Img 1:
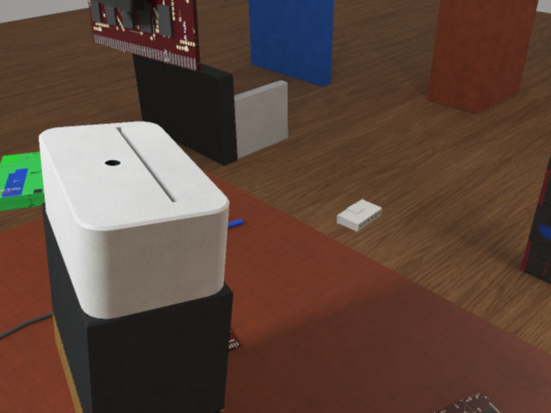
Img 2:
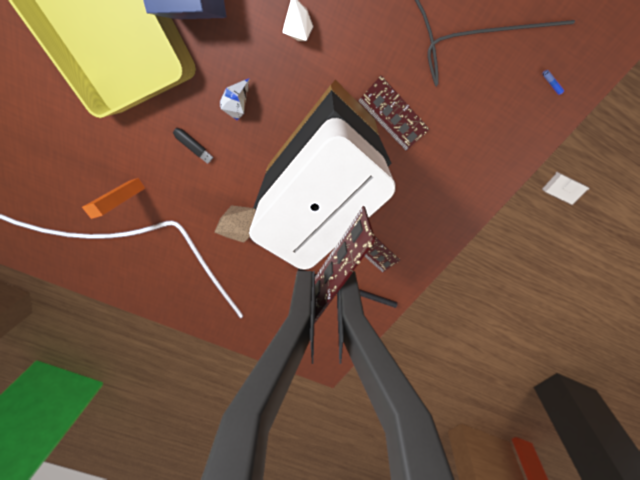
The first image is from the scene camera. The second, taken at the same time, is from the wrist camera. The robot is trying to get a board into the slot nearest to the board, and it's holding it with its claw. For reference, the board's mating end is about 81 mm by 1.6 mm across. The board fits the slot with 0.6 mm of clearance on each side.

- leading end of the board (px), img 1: (140, 55)
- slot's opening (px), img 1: (143, 159)
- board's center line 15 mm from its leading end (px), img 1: (136, 14)
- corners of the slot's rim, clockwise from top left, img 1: (115, 127), (121, 127), (178, 200), (171, 201)
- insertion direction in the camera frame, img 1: [-0.10, 0.88, 0.46]
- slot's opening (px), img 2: (329, 217)
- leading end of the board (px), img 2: (326, 262)
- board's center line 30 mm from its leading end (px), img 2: (326, 298)
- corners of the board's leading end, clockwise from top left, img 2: (360, 207), (363, 209), (297, 307), (295, 306)
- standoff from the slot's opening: 45.6 mm
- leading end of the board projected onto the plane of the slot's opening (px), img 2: (325, 219)
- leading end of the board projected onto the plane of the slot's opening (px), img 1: (141, 162)

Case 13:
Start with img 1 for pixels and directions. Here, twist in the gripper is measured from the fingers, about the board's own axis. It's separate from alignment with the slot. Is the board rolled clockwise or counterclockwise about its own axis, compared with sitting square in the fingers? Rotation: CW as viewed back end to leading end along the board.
clockwise

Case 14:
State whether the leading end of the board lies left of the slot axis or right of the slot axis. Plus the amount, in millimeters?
left, 0.7 mm

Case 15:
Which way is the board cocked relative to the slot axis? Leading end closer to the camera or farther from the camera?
closer

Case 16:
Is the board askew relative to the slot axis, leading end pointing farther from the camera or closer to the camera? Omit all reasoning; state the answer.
closer

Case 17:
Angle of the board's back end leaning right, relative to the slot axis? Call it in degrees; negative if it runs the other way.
-5

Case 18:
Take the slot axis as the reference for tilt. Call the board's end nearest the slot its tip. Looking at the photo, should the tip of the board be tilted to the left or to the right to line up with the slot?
To the left.

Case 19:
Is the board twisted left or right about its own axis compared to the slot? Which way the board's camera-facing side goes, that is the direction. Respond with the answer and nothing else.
right

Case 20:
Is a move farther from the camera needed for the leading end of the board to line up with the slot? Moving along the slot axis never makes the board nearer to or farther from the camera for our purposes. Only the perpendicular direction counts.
yes

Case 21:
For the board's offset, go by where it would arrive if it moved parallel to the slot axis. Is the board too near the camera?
Yes
